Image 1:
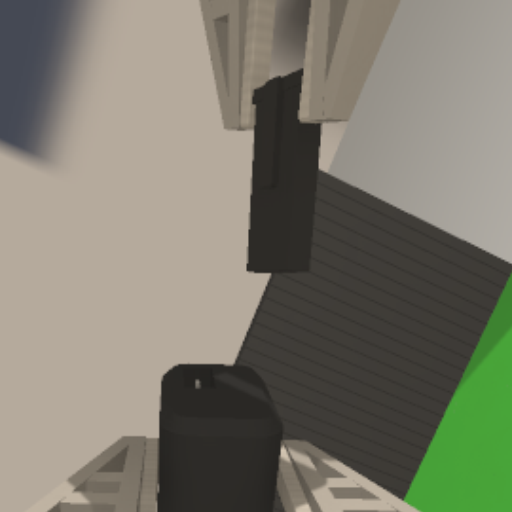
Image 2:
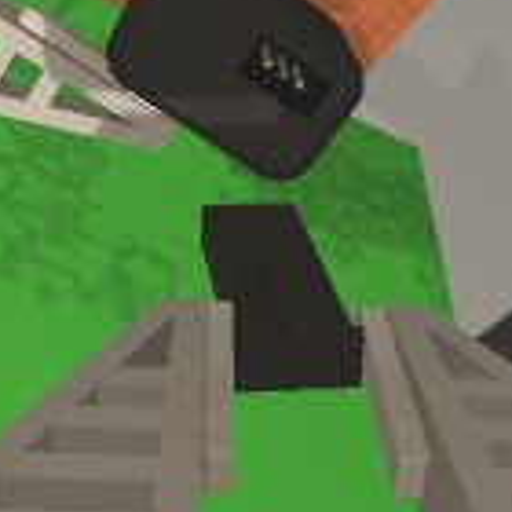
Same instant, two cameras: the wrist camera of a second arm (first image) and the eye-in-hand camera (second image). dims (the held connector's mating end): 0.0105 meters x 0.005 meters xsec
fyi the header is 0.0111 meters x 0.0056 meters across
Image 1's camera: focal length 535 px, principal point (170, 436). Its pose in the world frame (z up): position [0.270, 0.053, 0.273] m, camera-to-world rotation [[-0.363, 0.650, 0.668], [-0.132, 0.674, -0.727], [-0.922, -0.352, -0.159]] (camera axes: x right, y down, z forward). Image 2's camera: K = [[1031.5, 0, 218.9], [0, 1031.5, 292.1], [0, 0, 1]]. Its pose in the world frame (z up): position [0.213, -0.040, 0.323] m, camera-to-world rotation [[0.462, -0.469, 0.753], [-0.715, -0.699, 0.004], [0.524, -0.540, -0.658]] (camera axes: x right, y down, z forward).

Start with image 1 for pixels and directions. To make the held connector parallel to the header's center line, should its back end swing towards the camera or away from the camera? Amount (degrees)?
10 degrees towards
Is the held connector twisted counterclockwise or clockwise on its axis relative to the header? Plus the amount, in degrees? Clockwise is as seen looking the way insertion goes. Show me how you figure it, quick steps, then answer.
Across its leading end, its midline runs from (266, 271) to (287, 272)
Matched to the header, that would run from (262, 272) to (291, 272)
So it's rolled about 32° counterclockwise
So: 32 degrees counterclockwise
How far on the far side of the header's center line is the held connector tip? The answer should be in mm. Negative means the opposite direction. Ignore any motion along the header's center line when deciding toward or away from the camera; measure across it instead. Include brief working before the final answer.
Image 1: leading end at (276, 272), header at (198, 377)
Image 2: leading end at (246, 222), header at (284, 77)
Let g be the gap along the axis, d the offset away from image 1's camera, and s the offset to the right in image 1
s ≈ 12.5 mm
In image 1 it looks 18.8 mm out along the axis: 0.95 g + 0.33 d - 0.02 s = 18.8
In image 2 it looks 14.8 mm out along the axis: 0.24 g + 0.8 d + 0.55 s = 14.8
Solving: g = 18.5 mm, d = 4.3 mm
So: 4.3
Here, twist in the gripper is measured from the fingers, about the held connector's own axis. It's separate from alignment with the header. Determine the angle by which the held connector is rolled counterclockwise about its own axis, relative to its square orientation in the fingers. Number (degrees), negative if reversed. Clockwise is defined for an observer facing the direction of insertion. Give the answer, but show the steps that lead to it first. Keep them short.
Across its leading end, its midline runs from (266, 271) to (287, 272)
Square in the fingers, that would run from (266, 271) to (287, 272)
So it's rolled about 0°
So: 0
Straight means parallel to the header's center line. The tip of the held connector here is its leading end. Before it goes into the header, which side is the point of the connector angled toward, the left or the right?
It's angled toward the right.
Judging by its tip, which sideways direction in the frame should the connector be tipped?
Left
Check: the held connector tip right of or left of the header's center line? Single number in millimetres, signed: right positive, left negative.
12.5
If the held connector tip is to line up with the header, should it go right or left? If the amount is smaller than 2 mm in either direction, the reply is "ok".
Left
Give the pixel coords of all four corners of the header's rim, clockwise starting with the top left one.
(183, 367), (211, 368), (215, 388), (183, 387)
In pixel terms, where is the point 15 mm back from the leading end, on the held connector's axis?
(283, 178)
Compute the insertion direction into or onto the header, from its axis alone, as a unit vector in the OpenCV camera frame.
[-0.03, 0.90, 0.43]
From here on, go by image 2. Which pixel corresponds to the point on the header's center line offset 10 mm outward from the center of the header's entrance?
(289, 97)
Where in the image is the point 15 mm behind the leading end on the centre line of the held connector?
(271, 287)
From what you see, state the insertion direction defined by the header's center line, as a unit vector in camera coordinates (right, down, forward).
[0.00, -0.43, 0.90]
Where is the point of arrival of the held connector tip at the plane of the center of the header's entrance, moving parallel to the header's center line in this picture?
(243, 169)
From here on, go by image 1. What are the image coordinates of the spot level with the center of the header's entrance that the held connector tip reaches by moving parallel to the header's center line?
(266, 374)
